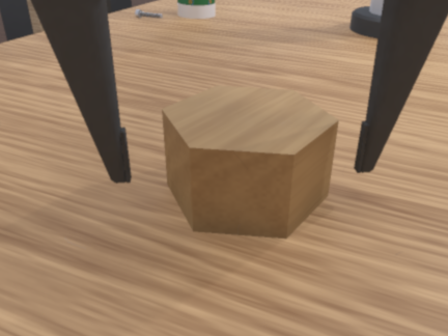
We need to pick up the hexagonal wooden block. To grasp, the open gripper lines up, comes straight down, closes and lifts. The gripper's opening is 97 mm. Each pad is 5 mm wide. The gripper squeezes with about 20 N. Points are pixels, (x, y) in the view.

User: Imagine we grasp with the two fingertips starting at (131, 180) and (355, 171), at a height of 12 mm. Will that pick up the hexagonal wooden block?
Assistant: Yes
